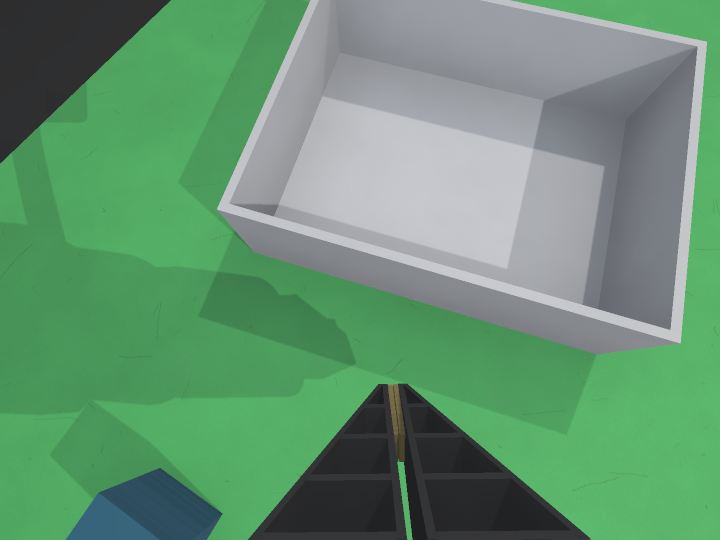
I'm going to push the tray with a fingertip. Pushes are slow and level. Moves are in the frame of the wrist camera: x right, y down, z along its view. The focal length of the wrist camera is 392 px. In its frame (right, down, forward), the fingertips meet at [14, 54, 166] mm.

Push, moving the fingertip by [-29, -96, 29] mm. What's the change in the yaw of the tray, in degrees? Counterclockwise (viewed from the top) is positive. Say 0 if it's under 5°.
-21
